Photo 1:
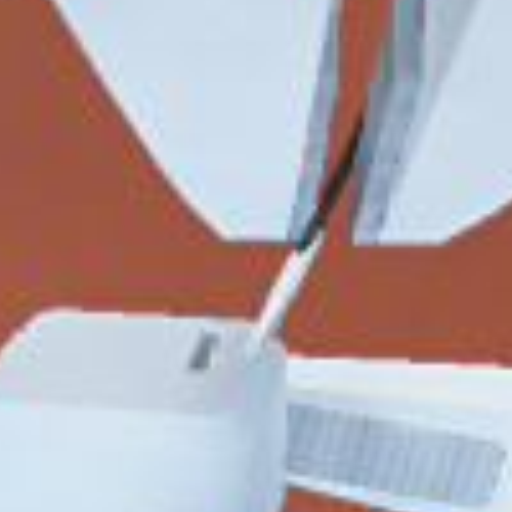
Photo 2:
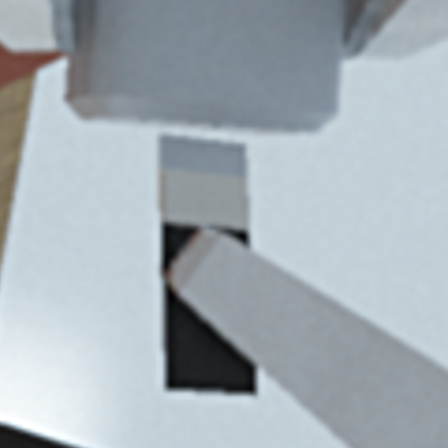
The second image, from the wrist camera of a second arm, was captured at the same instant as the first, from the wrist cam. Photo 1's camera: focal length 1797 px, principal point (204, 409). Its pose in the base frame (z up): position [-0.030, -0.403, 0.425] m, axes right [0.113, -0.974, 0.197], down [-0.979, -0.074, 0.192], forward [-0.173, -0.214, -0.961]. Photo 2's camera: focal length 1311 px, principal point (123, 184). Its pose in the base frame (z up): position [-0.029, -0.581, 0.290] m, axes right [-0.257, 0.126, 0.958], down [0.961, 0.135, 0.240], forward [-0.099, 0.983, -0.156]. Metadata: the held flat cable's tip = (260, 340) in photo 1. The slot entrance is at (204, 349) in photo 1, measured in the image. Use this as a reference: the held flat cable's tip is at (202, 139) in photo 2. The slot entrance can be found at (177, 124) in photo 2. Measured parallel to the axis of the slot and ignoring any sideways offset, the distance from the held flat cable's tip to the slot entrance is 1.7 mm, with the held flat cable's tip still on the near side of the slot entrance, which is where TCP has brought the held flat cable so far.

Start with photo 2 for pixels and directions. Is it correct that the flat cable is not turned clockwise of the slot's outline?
No
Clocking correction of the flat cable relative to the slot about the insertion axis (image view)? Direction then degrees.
CCW 6 deg
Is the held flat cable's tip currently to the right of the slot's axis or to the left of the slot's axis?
Right
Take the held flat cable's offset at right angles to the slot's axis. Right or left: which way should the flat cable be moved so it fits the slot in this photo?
left
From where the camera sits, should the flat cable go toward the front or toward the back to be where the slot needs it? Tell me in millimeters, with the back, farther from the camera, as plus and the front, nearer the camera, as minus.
+5 mm
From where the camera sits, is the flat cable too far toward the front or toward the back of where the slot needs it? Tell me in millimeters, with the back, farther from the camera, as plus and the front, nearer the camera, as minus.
-5 mm
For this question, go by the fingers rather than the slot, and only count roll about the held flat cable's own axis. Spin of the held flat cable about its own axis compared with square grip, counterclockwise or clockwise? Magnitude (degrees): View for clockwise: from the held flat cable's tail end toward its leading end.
Clockwise, 14°
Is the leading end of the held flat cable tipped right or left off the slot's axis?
Left
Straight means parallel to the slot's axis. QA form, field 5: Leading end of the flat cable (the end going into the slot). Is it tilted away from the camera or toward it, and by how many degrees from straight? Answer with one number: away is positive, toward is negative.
23°
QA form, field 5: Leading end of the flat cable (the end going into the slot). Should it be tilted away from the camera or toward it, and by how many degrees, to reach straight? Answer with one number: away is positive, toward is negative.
-23°
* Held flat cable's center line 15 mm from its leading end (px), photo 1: (334, 187)
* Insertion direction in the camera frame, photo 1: [-0.01, 0.93, 0.36]
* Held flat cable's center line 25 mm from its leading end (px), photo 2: (210, 367)
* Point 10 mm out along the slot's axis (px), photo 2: (171, 213)
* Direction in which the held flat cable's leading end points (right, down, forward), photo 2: [-0.01, -0.93, 0.37]
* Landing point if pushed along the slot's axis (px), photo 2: (203, 124)
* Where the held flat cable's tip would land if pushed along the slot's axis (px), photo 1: (260, 359)
